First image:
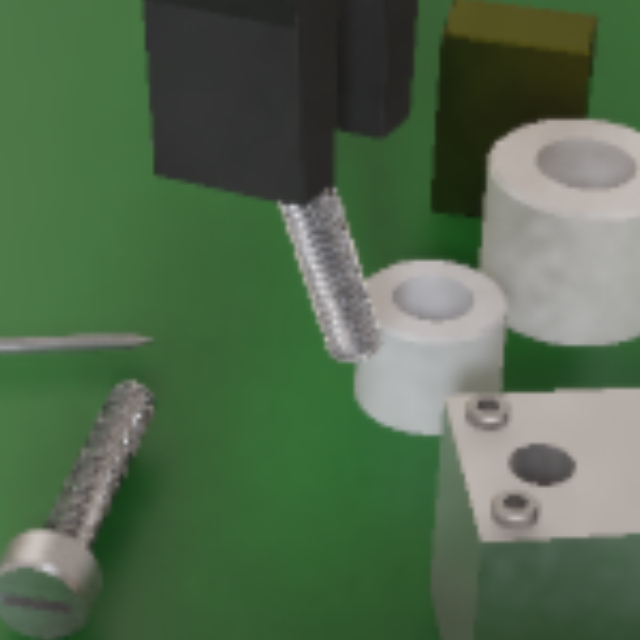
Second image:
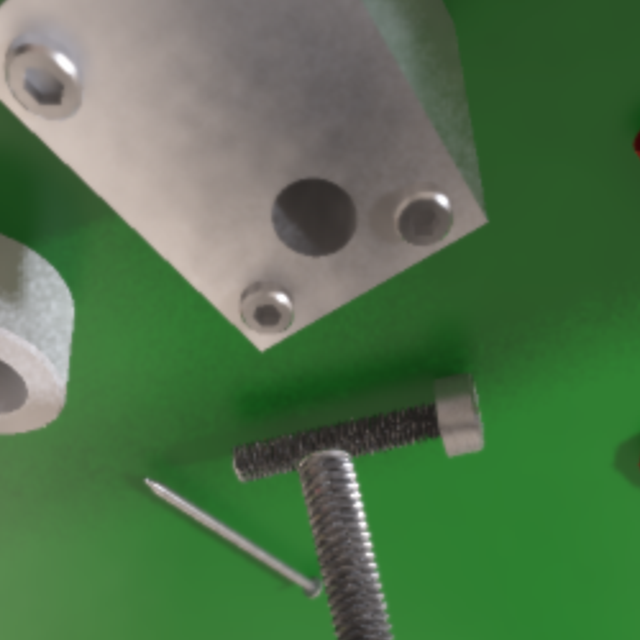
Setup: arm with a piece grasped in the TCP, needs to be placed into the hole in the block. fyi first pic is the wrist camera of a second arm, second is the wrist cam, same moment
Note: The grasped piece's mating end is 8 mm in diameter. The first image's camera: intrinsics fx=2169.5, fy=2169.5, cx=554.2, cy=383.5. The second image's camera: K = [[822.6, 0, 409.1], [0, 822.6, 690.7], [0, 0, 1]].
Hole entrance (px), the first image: [542, 464]
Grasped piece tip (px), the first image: [356, 346]
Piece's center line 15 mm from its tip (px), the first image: [329, 262]
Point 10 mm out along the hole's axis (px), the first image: [548, 407]
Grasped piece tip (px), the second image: [324, 461]
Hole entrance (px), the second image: [314, 219]
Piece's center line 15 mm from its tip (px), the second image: [347, 561]
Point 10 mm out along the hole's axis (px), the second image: [318, 284]
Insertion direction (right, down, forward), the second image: [-0.08, -0.92, 0.39]
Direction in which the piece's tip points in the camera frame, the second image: [-0.23, -0.96, 0.14]
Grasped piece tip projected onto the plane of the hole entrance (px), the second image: [321, 408]
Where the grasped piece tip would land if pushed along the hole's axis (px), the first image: [353, 400]

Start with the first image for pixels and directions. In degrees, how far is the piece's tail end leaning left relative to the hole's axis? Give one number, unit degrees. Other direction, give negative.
16

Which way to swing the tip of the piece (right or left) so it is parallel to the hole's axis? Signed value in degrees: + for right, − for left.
-16

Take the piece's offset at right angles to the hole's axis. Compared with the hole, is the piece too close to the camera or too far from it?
Too far

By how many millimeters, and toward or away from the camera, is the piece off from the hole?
12 mm away from the camera.

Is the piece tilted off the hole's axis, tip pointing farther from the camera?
Yes

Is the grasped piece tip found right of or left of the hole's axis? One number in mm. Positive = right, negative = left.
-27

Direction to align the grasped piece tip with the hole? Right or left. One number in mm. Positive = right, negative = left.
27
